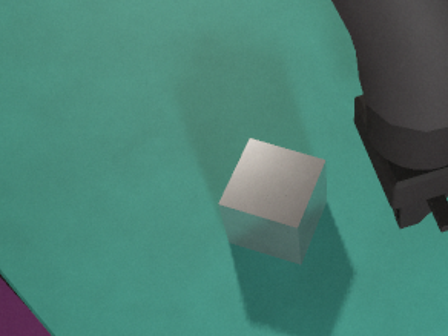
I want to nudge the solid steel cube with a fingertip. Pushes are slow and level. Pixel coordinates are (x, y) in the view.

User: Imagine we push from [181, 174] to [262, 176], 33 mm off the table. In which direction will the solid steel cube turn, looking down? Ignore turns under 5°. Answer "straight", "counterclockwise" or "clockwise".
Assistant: clockwise

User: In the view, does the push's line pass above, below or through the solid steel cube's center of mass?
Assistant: Above it

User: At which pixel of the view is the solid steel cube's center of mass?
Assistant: [275, 202]

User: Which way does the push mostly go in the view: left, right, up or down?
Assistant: right
